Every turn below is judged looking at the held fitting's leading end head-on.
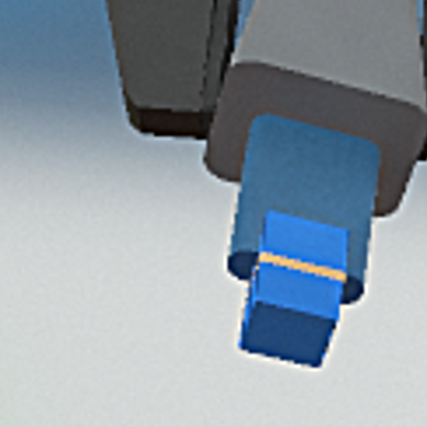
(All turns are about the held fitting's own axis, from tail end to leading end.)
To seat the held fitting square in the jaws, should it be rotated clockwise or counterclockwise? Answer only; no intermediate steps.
counterclockwise
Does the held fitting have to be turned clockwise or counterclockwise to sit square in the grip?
counterclockwise
